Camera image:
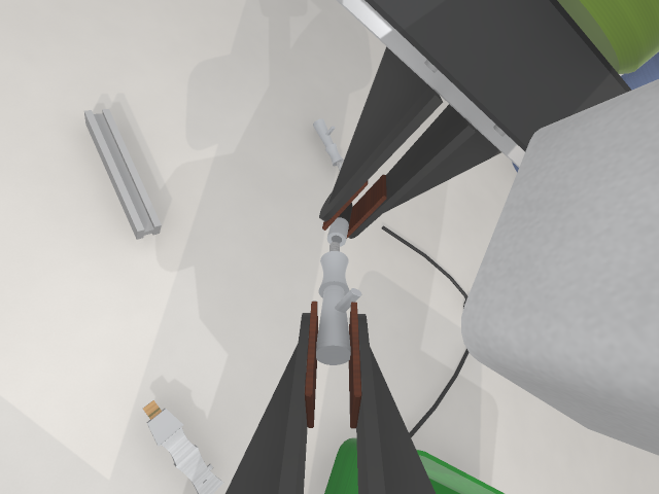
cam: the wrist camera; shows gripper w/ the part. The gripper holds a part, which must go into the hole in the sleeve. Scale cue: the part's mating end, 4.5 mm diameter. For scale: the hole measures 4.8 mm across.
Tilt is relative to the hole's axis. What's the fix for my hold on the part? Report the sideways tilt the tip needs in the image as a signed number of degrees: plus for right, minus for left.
8°
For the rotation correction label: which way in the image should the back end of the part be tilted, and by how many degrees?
Left, 8°
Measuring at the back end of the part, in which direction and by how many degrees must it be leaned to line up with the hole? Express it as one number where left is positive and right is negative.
+8°
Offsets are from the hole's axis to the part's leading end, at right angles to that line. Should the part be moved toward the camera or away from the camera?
away from the camera
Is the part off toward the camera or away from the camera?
toward the camera
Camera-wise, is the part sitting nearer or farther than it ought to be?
nearer
